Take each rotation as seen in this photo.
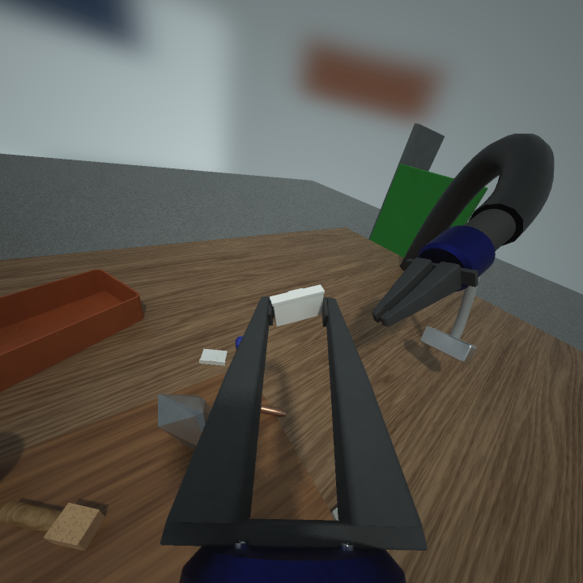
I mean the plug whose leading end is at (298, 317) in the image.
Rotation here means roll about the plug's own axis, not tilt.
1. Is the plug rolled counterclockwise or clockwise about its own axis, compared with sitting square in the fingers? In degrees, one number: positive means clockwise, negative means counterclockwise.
-19.0
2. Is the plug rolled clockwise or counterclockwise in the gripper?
Counterclockwise
